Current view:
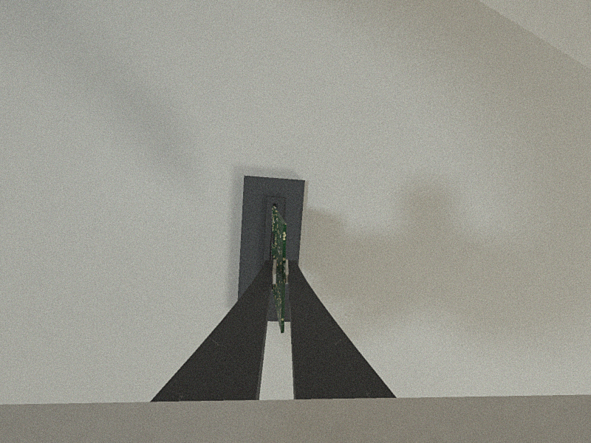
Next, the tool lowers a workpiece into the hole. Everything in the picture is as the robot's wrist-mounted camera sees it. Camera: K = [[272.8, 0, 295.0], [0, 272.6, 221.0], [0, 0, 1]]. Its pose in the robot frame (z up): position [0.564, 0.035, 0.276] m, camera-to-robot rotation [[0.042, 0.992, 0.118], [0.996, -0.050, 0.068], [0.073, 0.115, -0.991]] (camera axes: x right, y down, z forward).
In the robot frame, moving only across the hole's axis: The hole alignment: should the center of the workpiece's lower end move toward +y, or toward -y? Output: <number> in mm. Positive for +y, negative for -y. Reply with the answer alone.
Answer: -0.1
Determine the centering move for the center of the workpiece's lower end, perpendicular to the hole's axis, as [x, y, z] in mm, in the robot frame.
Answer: [1.9, -0.1, 0.0]
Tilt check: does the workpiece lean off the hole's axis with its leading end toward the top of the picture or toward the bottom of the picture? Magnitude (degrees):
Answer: 4.9 degrees up
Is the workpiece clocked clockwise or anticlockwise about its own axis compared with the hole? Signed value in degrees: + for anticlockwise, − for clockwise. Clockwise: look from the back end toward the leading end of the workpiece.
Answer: 3.2
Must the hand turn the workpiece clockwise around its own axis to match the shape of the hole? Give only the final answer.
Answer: yes
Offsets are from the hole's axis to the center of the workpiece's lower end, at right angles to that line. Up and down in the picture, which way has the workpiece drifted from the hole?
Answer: Up
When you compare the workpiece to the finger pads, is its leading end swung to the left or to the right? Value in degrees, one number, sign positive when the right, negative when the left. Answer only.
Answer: -7.4
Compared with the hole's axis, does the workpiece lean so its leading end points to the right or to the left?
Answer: left
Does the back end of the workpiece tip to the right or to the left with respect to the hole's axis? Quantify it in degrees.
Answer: 5.7 degrees right
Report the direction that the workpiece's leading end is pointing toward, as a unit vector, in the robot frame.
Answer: [-0.09, -0.10, -0.99]
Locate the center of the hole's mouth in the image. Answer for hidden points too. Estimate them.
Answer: [273, 237]
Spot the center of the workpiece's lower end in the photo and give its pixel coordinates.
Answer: [272, 246]
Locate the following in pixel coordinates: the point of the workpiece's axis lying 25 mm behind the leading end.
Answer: [276, 259]
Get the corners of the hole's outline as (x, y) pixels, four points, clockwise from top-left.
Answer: [272, 203], [277, 203], [273, 270], [268, 269]
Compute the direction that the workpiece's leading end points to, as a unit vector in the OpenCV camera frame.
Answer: [-0.17, -0.20, 0.97]
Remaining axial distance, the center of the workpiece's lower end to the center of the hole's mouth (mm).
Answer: Can't tell exactly from nearly end-on: about 28 to 52 mm. A look from the side would settle it.
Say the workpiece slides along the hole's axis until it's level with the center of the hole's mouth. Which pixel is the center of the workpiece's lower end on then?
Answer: [273, 234]
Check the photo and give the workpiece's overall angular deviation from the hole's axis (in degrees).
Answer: 7.5
